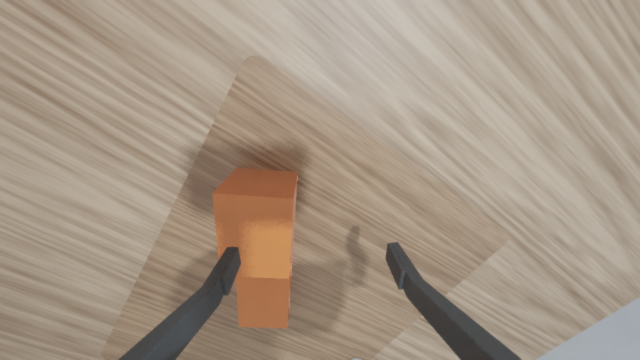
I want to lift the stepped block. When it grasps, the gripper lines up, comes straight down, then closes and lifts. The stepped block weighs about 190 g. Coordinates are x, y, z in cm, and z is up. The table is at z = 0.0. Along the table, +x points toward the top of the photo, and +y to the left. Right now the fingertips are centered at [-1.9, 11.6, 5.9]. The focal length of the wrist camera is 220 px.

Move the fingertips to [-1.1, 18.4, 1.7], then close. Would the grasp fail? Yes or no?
Yes

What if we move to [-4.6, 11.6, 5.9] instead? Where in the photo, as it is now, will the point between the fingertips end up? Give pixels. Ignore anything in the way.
[315, 286]

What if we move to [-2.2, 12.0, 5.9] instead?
[307, 257]

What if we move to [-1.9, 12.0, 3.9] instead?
[308, 232]

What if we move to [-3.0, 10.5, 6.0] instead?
[333, 269]
